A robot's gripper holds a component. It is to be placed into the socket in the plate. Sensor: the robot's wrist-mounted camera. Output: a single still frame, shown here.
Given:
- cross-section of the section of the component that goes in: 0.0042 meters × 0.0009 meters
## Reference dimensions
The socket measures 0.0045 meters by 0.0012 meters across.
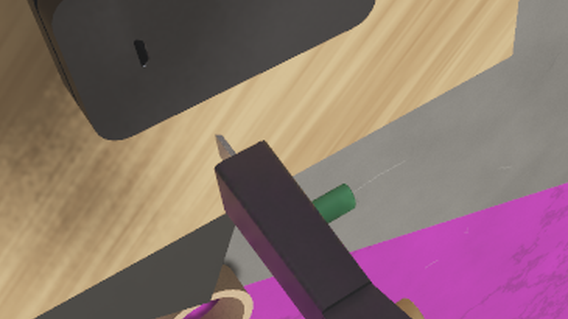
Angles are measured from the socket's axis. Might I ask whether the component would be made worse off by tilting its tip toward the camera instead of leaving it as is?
Yes
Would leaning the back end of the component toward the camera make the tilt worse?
No
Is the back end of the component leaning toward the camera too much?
No
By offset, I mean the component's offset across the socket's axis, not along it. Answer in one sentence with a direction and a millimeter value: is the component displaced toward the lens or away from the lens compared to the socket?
It is displaced 1 mm toward the lens.
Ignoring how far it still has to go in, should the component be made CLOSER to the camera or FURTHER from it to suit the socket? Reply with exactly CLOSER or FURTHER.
FURTHER
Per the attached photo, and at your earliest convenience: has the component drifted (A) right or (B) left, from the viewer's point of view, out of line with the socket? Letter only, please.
A
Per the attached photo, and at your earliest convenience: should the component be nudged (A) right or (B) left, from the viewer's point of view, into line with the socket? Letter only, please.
B
